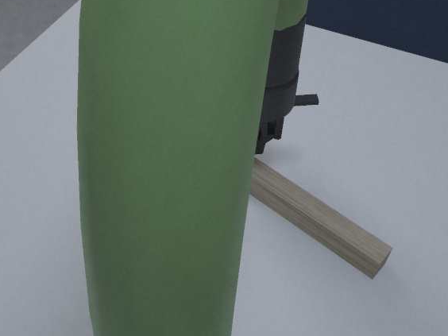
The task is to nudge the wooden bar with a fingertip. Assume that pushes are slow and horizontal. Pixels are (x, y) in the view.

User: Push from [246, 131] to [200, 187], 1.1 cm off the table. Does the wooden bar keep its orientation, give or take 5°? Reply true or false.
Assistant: false
